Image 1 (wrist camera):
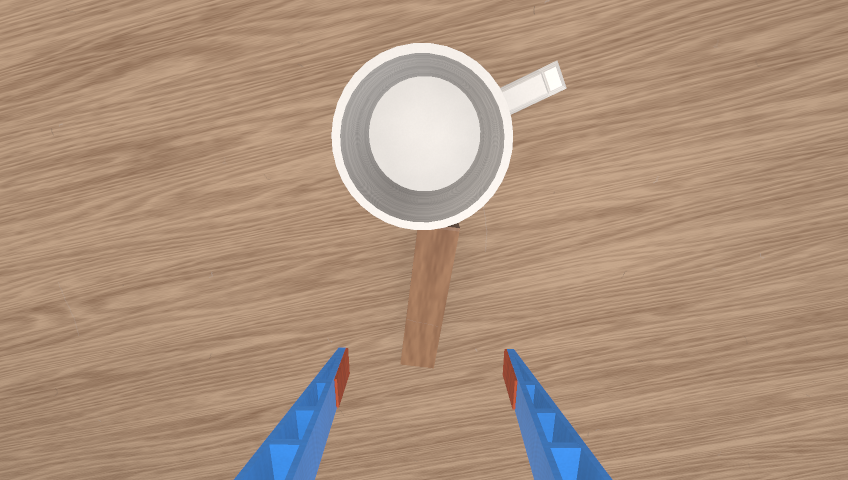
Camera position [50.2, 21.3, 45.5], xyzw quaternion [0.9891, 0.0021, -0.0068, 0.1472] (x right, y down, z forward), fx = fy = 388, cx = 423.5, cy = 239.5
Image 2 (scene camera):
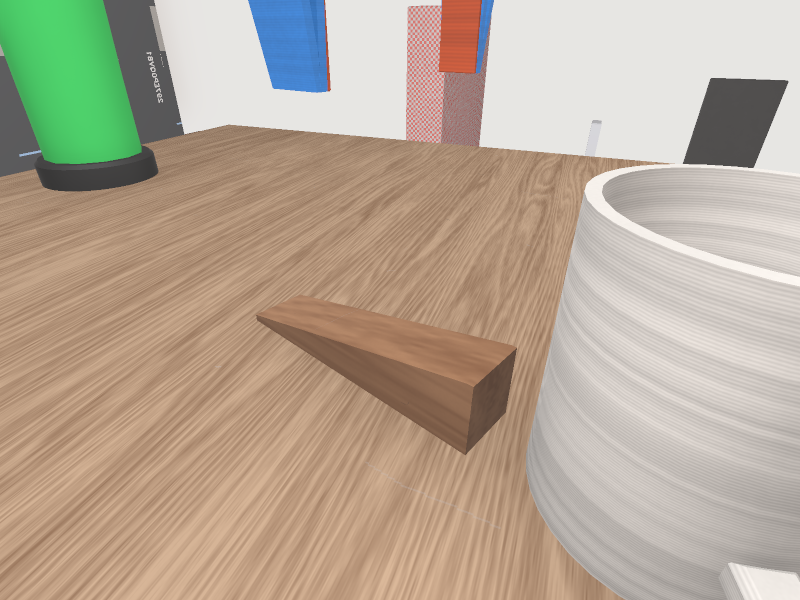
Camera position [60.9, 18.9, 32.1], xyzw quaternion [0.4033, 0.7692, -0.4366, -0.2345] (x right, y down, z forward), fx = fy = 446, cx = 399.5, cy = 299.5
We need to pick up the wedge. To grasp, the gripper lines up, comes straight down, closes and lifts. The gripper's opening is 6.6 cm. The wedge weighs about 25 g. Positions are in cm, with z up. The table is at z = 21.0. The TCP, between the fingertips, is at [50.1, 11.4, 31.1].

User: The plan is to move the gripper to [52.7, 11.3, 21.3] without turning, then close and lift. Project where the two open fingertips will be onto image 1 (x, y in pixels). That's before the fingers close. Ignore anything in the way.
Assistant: [417, 277] and [515, 278]

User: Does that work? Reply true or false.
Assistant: false

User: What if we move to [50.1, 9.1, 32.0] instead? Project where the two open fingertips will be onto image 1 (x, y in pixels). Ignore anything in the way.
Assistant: [347, 421] and [503, 423]

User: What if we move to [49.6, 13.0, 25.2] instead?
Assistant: [360, 274] and [477, 275]

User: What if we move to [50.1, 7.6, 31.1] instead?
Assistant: [353, 433] and [498, 434]

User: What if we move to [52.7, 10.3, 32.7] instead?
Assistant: [408, 409] and [576, 411]
